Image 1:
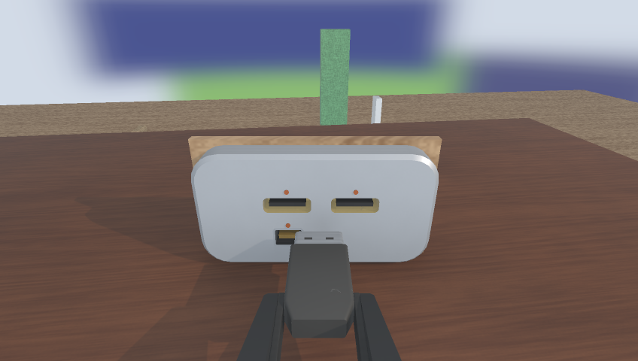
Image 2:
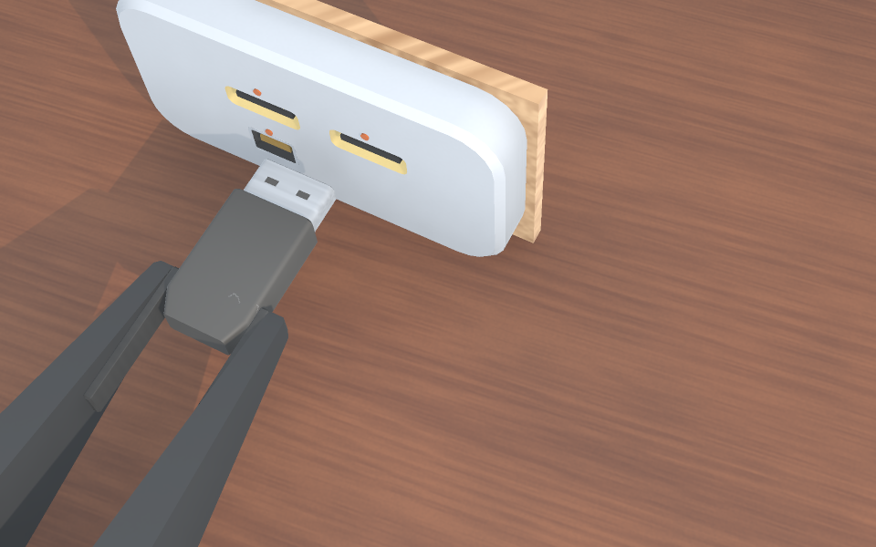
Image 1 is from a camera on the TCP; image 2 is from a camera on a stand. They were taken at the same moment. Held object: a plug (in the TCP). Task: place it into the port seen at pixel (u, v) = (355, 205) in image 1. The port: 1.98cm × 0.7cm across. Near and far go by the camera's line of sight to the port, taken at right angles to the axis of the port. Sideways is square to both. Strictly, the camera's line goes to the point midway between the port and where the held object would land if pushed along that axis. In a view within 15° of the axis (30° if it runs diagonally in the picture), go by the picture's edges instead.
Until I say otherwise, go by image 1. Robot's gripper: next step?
Move the plug 15.8 mm right and 8.8 mm closer to the camera. Then guide it straight in.
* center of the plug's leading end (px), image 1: [318, 237]
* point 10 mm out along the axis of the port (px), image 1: [357, 218]
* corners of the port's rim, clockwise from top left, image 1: [331, 198], [379, 198], [378, 212], [330, 212]
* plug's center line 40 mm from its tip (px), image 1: [318, 315]
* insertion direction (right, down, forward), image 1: [0.00, -0.43, 0.90]
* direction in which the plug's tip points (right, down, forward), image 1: [0.00, -0.43, 0.90]
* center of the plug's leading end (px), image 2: [300, 178]
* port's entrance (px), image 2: [368, 152]
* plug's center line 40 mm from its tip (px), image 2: [208, 317]
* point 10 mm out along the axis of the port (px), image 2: [346, 186]
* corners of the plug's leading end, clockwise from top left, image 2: [263, 156], [334, 186], [337, 201], [267, 171]
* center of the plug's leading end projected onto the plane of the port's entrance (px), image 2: [317, 153]
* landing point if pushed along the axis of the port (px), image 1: [318, 226]
